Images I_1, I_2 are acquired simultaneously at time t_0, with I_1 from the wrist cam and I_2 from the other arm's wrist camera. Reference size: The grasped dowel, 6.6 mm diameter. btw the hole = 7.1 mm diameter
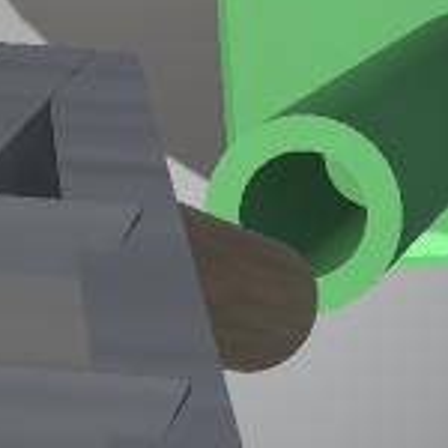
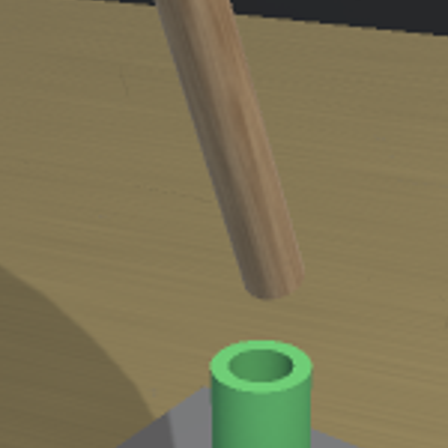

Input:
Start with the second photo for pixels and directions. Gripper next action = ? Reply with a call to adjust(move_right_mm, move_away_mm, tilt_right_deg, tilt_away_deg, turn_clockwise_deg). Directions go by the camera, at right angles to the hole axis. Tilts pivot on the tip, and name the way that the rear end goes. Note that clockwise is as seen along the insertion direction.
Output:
adjust(-1.5, -1.9, 12, 14, 0)
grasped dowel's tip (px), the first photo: (253, 304)
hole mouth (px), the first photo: (302, 214)
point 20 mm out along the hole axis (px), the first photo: (184, 309)
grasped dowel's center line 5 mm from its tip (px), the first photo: (225, 297)
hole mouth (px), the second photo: (260, 365)
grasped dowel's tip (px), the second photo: (274, 278)
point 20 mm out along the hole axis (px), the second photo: (260, 198)
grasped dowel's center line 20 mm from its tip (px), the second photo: (230, 130)
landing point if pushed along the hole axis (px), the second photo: (274, 356)
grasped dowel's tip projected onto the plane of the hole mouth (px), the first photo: (304, 258)

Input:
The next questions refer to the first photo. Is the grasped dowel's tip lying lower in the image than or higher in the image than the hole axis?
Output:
lower

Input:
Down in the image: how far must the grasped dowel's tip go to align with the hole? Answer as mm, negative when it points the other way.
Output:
-2
